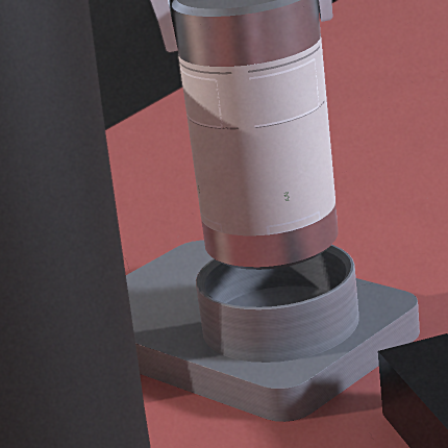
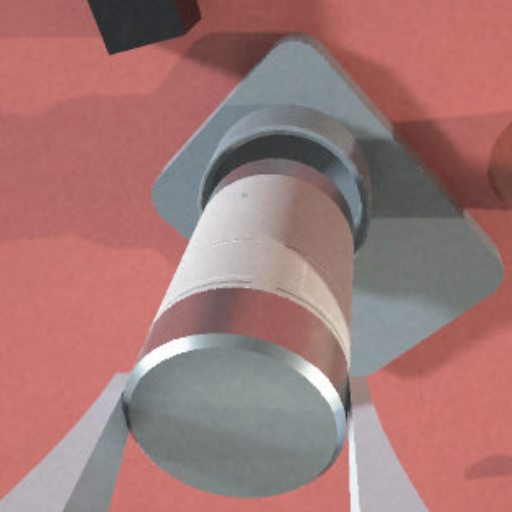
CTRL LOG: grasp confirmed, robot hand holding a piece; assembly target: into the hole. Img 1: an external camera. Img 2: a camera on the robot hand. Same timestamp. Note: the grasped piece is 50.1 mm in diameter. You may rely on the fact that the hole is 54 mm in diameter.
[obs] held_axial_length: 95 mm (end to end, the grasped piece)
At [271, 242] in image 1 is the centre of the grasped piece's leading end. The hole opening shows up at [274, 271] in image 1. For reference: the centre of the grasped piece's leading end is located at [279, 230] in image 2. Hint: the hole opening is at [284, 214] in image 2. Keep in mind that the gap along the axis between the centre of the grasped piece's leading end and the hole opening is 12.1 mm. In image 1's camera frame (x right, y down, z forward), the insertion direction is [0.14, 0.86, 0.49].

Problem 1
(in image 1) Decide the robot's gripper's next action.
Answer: It's lined up and straight, so push it straight in.
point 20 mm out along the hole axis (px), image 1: [268, 223]
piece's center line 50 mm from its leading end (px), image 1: [257, 115]
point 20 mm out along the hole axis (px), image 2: [277, 241]
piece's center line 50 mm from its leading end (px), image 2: [260, 314]
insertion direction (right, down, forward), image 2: [0.08, -0.64, 0.76]
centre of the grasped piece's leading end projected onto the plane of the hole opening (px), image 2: [283, 214]
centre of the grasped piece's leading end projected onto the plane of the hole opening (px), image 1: [275, 272]
